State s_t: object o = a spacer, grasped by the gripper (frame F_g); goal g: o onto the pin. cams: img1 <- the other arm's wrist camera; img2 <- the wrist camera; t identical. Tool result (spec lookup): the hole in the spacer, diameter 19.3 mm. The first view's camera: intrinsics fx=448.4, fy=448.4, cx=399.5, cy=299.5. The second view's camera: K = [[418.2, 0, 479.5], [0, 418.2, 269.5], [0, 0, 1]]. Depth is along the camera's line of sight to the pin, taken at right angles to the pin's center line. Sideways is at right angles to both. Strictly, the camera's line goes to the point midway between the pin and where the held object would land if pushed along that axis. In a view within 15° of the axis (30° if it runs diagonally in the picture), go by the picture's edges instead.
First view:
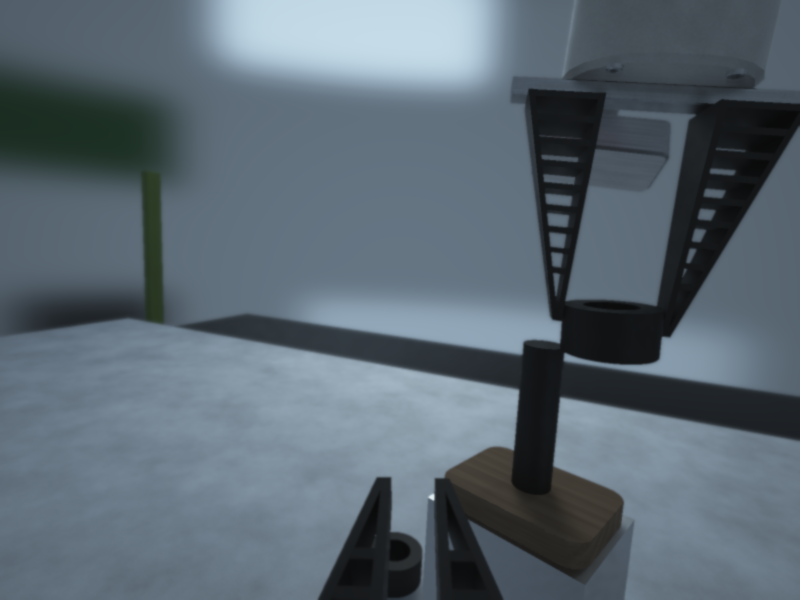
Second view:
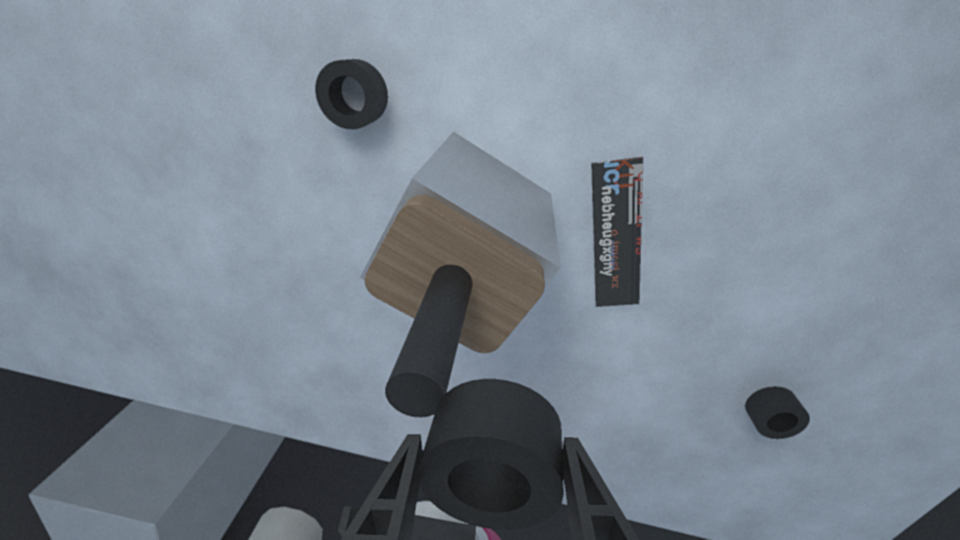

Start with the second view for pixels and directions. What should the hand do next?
Shift the spacer 22.8 mm left and 3.5 mm closer to the camera. Then guide it straight on.

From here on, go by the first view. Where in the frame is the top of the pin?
(544, 344)

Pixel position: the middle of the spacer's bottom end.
(607, 352)

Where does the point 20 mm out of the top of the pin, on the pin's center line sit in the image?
(548, 294)

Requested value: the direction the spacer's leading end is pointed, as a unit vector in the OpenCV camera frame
[-0.01, 0.99, 0.14]

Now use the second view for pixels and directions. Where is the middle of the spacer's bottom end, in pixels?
(497, 425)

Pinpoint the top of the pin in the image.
(414, 395)

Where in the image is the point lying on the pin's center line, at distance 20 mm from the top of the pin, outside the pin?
(392, 462)

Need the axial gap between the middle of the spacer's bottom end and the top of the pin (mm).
0.8 mm

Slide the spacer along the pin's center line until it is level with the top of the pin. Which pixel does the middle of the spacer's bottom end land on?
(497, 423)

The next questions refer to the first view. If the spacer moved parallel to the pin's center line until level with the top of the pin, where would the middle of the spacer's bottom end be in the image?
(607, 354)
